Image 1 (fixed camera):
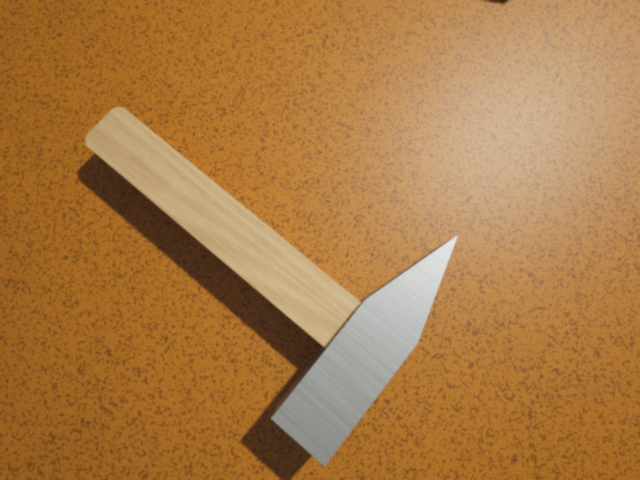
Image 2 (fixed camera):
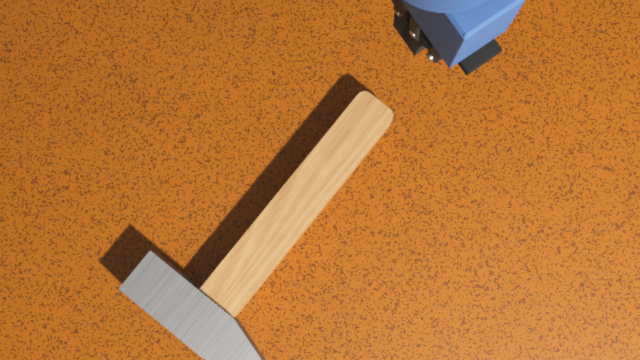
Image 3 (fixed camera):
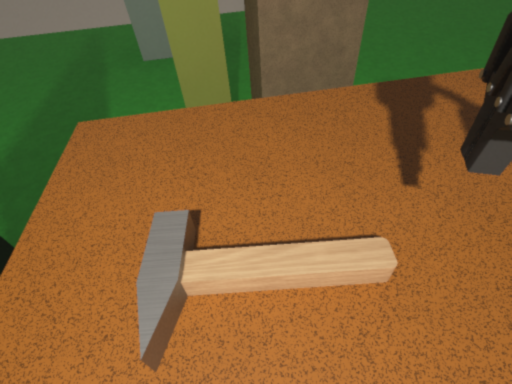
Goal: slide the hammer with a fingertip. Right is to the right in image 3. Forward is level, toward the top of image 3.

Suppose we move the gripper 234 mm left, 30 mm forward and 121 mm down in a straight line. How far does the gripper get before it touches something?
About 205 mm
